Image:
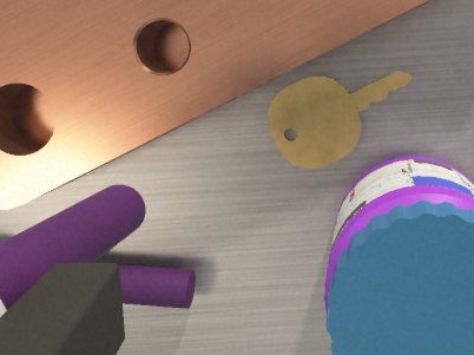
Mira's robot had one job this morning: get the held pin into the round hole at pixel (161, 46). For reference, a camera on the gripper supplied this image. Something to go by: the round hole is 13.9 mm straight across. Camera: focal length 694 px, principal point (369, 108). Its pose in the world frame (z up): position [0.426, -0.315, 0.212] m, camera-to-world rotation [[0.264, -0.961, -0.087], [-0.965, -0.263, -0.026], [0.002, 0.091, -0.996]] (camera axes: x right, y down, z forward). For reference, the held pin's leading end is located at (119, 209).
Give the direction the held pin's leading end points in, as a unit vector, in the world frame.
[-0.01, 0.00, -1.00]

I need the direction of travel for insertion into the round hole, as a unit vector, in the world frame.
[0.00, 0.00, -1.00]

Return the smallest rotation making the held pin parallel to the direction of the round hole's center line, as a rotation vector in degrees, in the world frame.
[0, -1, 0]

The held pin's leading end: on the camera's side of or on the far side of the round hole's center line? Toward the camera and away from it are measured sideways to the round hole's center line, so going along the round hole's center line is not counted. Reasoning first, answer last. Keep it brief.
Leading end at (119, 209), round hole at (161, 46)
Gap along the axis ≈ 32.3 mm
Pushed straight in, it lands at (162, 181)
Its miss has a component of 45.3 px away from the camera
Scale that way ≈ 3.74 px/mm
Offset = 45.3 / 3.74 = 12.1 mm
Answer: Far side

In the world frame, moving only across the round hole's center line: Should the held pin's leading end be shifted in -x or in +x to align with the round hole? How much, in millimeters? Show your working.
Move down in the image ≈ -33.7 mm, along [-0.83, -0.56, 0.00]
Move away from the camera ≈ -12.1 mm, along [-0.56, 0.83, 0.00]
x: -33.7 × -0.83 + -12.1 × -0.56 = 34.7 mm
Answer: 34.7 mm +x

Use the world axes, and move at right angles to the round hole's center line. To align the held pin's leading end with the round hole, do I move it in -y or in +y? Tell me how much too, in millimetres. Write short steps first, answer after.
Move down in the image ≈ -33.7 mm, along [-0.83, -0.56, 0.00]
Move away from the camera ≈ -12.1 mm, along [-0.56, 0.83, 0.00]
y: -33.7 × -0.56 + -12.1 × 0.83 = 8.8 mm
Answer: 8.8 mm +y

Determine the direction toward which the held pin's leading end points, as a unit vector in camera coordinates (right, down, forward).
[-0.01, -0.08, 1.00]

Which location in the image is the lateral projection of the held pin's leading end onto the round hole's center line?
(117, 47)
